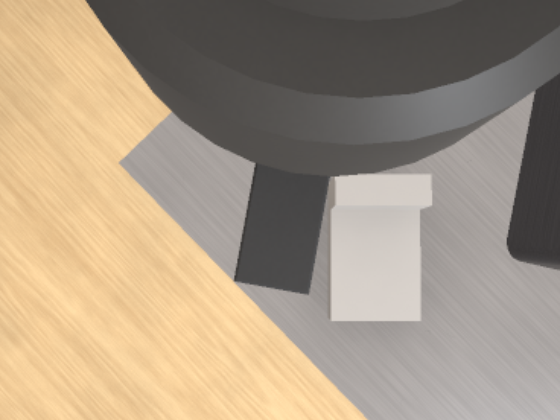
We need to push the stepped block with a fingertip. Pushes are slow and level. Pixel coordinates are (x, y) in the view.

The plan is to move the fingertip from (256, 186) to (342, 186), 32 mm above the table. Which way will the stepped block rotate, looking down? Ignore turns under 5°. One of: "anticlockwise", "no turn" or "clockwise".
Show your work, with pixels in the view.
In the view, it goes mostly right.
The center of mass is at (374, 239). Projected to the push's height, it's at (380, 237).
The push's line passes above the center of mass.
Pushing right, above the center of mass, turns it clockwise.
Answer: clockwise
